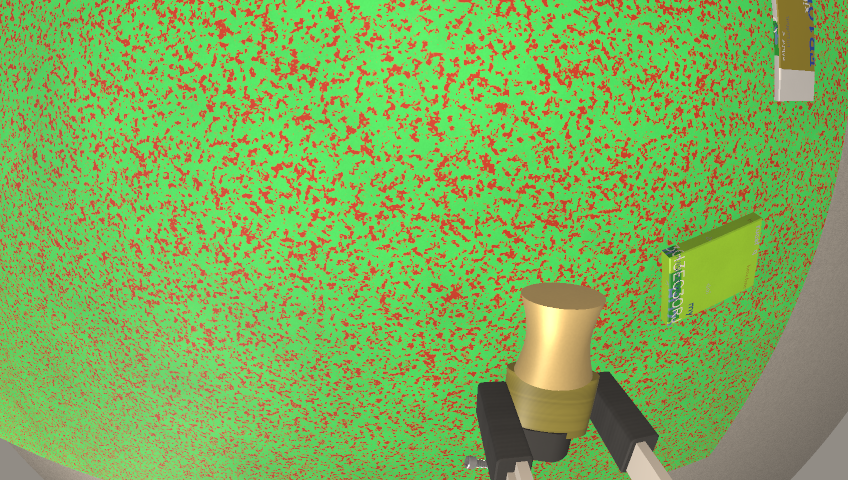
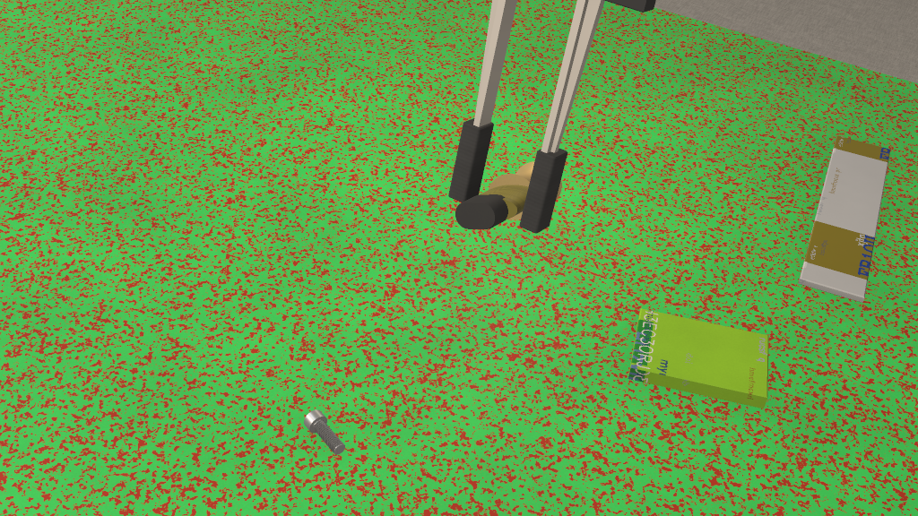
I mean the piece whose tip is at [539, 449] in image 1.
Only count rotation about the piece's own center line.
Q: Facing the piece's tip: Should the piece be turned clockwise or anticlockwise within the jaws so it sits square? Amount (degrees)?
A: 22° clockwise
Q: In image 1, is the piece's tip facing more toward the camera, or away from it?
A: away
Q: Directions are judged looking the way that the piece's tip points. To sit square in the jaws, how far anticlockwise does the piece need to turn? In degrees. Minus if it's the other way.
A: 22
